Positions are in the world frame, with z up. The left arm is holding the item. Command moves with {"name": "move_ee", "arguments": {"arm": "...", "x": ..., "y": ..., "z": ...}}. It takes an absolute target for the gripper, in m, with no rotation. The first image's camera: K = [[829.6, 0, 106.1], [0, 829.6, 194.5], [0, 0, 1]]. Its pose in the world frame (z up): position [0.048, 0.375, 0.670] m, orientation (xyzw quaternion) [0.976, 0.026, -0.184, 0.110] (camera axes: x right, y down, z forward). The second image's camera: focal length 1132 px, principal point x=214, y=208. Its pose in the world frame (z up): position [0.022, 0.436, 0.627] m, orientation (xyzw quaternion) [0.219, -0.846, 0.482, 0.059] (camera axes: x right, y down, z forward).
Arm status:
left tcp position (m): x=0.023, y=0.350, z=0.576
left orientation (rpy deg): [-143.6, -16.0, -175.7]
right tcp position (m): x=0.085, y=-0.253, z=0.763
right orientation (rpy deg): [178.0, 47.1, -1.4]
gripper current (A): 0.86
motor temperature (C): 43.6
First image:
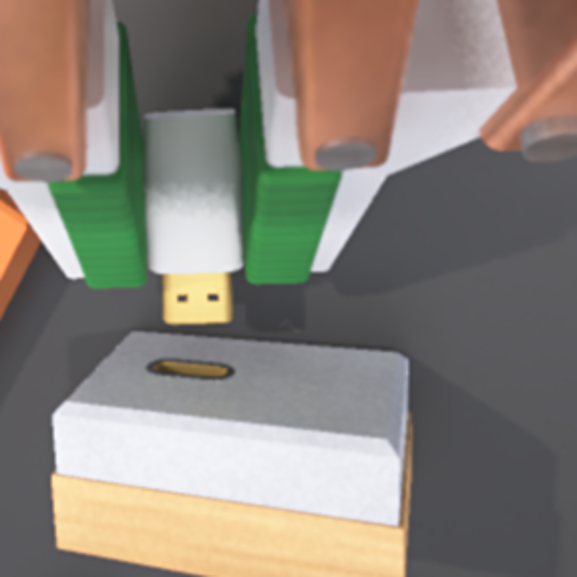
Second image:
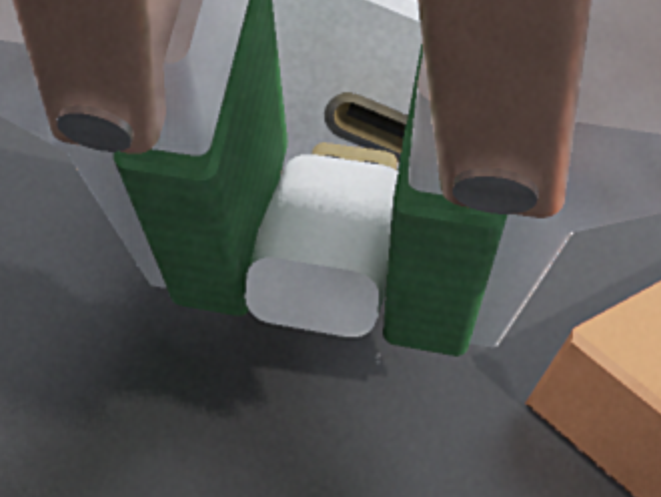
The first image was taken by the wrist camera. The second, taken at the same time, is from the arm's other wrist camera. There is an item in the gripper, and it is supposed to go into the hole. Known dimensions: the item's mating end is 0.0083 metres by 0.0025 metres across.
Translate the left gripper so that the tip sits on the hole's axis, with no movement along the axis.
{"name": "move_ee", "arguments": {"arm": "left", "x": 0.022, "y": 0.350, "z": 0.577}}
